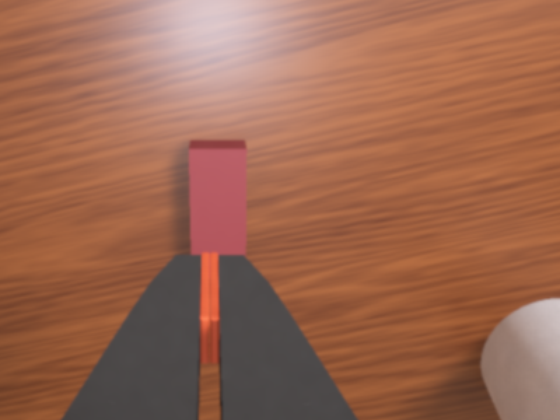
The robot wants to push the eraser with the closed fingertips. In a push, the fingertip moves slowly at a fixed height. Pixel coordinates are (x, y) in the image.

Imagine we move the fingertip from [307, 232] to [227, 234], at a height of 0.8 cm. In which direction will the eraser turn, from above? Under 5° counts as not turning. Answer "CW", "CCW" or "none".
CW
